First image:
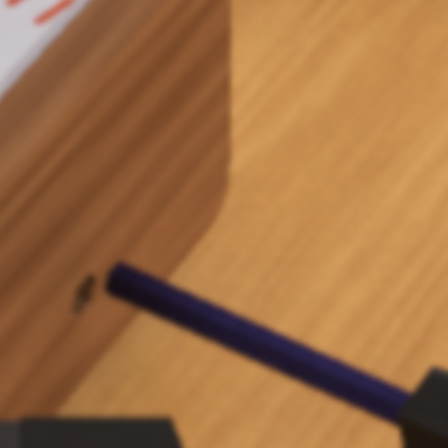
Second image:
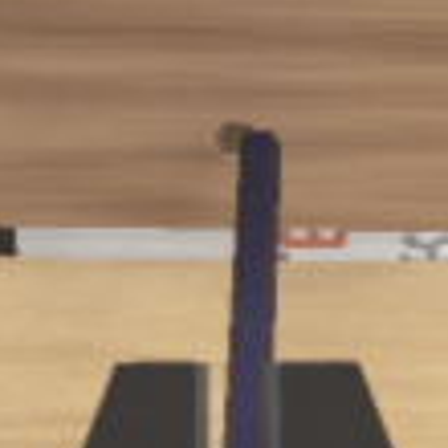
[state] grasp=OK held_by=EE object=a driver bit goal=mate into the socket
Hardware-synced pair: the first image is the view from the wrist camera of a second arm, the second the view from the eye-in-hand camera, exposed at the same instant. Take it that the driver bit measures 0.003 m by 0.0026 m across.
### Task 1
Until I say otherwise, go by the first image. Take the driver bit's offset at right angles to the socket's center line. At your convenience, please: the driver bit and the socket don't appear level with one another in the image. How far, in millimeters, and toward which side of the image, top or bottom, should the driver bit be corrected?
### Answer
Toward the bottom, 2.1 mm

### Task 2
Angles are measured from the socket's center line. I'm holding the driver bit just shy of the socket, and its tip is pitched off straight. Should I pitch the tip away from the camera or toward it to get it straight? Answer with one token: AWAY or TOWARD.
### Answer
TOWARD

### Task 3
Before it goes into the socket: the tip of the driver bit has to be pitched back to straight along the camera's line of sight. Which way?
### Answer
Toward the lens

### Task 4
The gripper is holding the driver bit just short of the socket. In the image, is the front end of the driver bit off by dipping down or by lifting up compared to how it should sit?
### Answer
up
